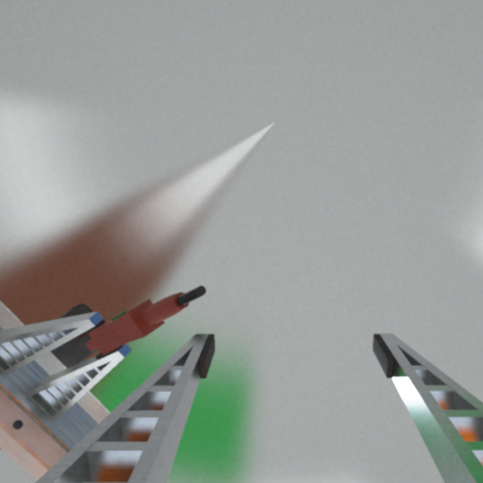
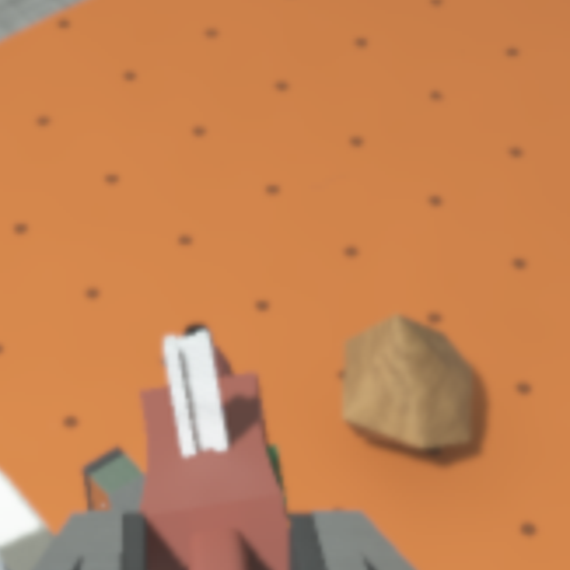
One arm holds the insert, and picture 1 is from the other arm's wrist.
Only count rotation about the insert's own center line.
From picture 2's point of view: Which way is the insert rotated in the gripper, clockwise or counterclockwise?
counterclockwise
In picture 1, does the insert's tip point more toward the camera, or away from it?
toward
